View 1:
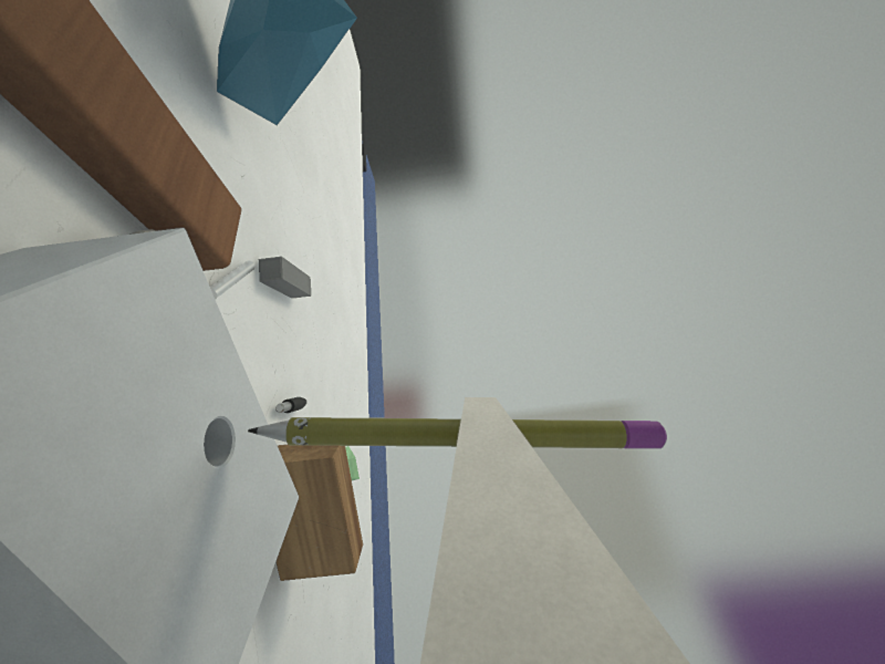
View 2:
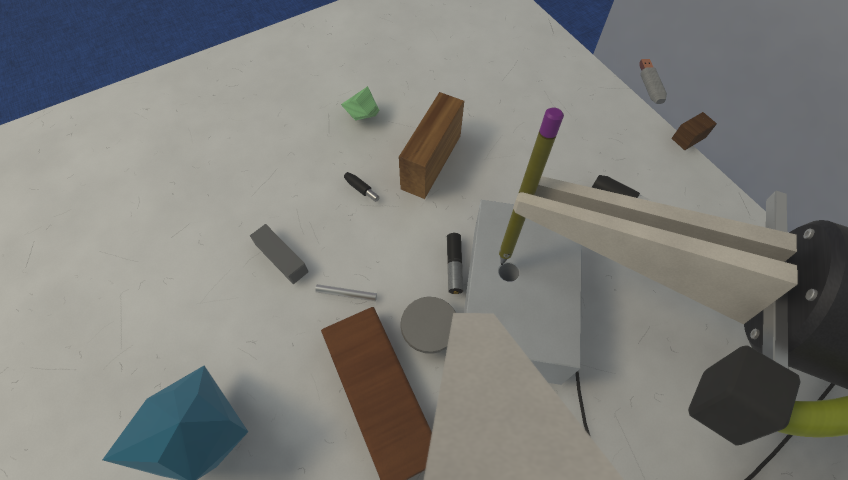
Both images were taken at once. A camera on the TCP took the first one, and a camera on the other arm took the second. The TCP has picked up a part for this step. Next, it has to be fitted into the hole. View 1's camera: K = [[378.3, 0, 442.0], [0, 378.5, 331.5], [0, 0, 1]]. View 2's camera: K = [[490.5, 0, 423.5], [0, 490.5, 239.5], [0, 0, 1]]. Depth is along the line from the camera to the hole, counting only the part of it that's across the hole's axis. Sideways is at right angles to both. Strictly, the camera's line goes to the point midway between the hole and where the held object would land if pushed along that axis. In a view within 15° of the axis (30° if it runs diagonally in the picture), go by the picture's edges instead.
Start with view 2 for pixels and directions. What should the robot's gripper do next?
Swing the part's rear end 8° to the near side, pivoting on its leading end. Shift the part 5.9 mm right. Then push it straight in.

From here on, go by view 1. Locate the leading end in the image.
(248, 430)

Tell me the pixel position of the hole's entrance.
(220, 441)

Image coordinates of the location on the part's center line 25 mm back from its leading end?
(335, 431)

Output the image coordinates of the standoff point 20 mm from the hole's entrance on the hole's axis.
(293, 433)

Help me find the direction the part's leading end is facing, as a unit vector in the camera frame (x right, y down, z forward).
[-1.00, -0.01, -0.01]

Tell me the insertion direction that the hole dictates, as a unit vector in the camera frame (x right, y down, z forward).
[-0.99, 0.12, 0.03]

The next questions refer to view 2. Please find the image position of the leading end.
(501, 264)

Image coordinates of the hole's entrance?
(509, 271)

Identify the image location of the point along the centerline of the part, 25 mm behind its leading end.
(509, 241)

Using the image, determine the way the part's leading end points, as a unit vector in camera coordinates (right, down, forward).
[-0.06, 0.58, 0.81]

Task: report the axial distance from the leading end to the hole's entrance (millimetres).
4.6

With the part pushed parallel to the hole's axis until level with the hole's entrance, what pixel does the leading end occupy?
(500, 267)

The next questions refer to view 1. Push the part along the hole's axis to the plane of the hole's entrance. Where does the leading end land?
(232, 432)

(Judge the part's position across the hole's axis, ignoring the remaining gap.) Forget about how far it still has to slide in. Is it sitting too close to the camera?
No
